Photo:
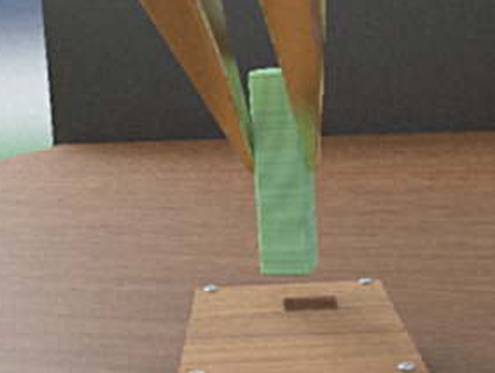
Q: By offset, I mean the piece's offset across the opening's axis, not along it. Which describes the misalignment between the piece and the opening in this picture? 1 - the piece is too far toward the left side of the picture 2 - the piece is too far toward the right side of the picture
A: 1

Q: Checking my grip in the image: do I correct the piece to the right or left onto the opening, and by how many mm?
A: Right, 7 mm

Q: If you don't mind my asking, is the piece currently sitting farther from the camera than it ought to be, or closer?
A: farther
